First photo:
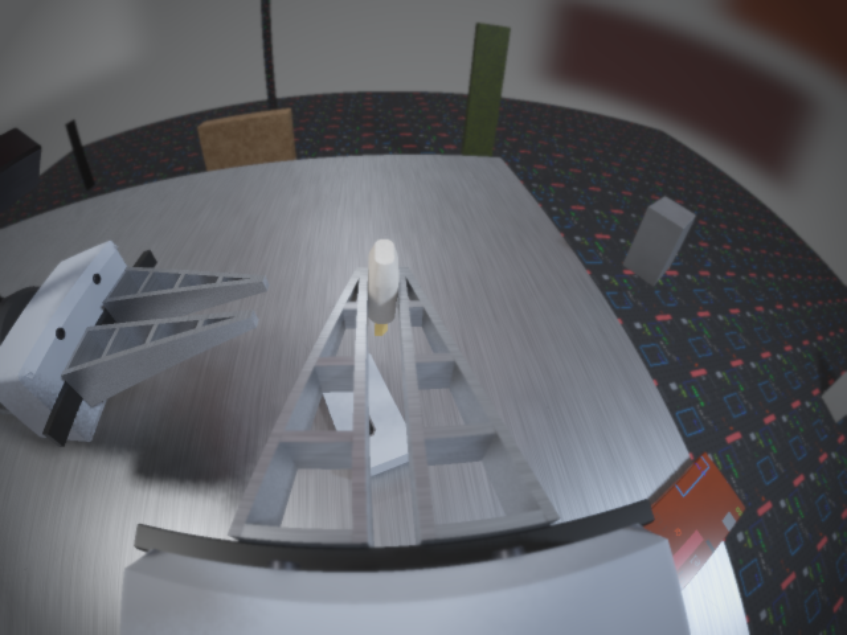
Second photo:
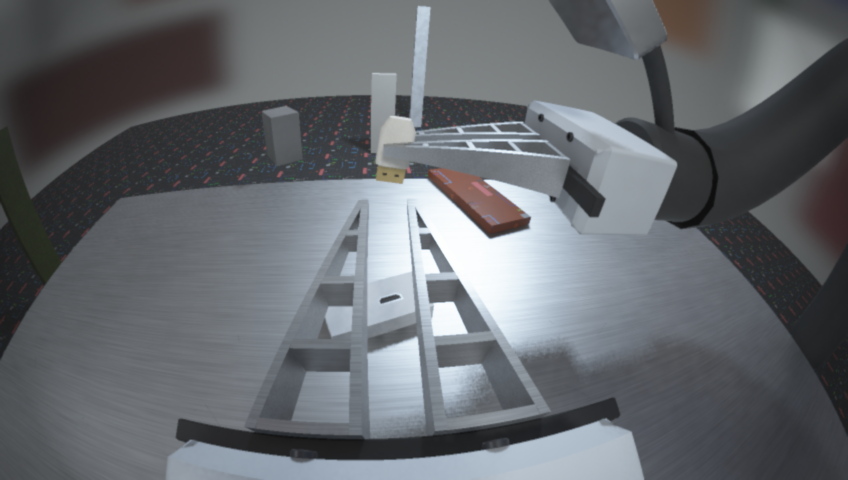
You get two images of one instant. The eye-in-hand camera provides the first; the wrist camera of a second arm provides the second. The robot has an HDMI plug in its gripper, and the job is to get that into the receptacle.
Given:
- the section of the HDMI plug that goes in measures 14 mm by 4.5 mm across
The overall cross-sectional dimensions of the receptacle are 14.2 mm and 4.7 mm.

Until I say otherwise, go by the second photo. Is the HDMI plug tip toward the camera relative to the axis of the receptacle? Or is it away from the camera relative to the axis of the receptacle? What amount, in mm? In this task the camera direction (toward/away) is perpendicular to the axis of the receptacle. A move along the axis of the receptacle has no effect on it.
away, 10 mm
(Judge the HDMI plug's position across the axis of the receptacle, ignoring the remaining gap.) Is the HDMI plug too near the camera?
No
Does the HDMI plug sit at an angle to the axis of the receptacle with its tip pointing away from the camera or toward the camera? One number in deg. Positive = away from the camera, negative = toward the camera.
-3
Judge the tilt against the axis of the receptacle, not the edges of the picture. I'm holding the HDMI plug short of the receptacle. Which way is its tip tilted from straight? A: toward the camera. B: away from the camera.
A
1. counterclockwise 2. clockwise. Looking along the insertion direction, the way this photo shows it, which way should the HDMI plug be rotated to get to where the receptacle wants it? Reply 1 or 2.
1
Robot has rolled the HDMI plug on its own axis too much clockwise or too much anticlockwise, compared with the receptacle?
clockwise
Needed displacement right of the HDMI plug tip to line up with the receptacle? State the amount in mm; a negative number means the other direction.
1
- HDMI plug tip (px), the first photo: (380, 319)
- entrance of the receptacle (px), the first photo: (366, 423)
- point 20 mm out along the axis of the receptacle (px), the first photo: (363, 404)
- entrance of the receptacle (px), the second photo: (389, 298)
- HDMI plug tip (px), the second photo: (389, 180)
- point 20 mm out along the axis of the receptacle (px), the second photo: (389, 275)
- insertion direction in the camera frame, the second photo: [-0.07, 0.80, 0.60]
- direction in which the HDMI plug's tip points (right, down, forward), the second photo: [-0.20, 0.82, 0.54]
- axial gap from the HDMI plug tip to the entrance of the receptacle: 77 mm
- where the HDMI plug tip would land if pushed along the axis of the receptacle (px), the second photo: (388, 287)
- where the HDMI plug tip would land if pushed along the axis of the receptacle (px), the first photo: (385, 421)
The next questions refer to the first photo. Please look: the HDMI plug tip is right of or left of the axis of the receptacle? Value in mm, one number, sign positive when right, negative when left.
10
